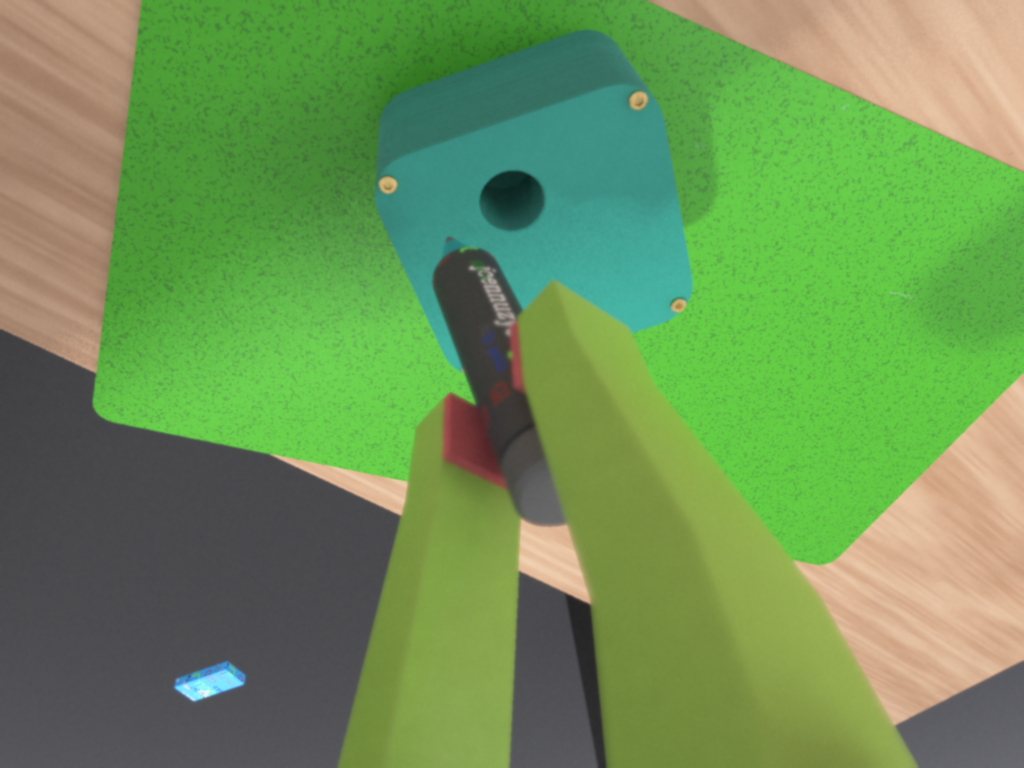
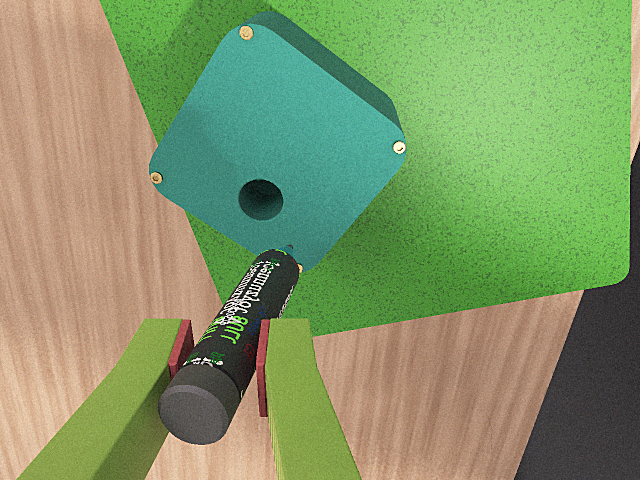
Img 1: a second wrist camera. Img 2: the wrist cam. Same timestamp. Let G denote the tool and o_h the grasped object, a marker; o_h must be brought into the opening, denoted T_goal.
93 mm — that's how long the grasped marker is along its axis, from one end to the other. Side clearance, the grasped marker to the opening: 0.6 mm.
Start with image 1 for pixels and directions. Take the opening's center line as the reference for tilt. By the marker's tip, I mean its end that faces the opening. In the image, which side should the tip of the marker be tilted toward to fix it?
Right
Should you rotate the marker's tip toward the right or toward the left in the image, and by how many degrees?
Toward the right, 9.0°
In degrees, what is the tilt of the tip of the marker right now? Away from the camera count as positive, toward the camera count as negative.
+2.1°
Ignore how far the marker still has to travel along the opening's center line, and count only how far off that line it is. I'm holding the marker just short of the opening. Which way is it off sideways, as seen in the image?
Left.
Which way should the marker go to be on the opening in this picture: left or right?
right
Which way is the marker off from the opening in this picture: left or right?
left
